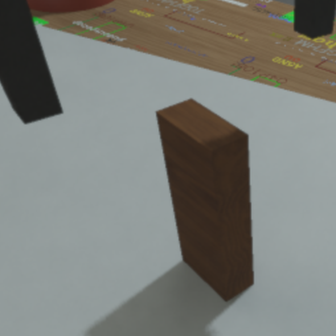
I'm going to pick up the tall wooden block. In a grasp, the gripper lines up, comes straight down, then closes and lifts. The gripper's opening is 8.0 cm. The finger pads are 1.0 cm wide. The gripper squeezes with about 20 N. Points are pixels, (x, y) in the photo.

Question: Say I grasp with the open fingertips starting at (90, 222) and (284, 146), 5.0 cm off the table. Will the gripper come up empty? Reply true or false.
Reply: false
